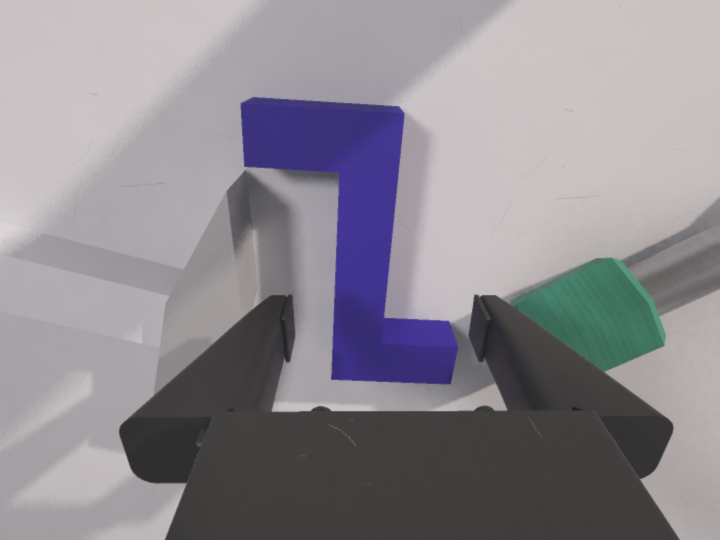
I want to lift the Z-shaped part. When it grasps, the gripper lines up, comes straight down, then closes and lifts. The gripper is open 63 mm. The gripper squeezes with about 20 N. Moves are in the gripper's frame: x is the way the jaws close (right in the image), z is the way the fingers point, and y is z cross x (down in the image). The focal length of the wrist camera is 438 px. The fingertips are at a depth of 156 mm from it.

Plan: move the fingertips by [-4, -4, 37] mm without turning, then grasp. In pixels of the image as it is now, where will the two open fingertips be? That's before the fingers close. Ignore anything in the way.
[294, 261] and [441, 261]

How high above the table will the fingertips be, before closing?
16 mm

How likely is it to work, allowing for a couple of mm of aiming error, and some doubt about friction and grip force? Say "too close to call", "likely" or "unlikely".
likely
